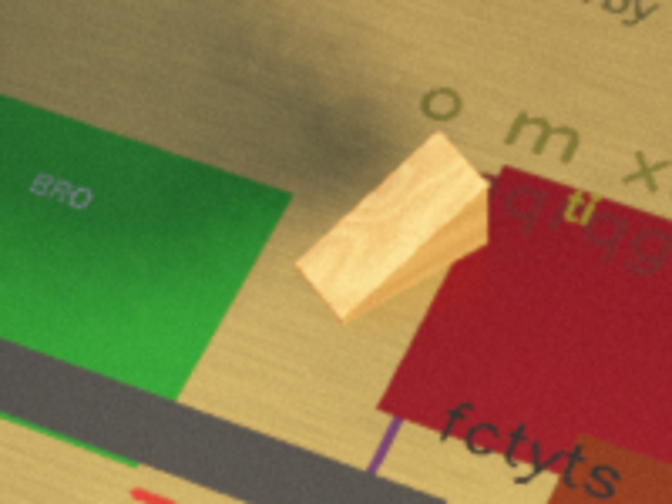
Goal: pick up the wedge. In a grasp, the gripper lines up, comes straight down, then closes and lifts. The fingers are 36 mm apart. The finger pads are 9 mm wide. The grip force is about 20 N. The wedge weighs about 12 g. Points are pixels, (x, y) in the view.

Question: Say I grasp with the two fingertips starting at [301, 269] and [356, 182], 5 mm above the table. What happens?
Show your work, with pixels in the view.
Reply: Way in: clear.
The fingers overlap it by 6 mm from their tips.
They meet a corner or a slope.
That's too steep for friction to hold.
Answer: It slips out of the fingers as they lift.
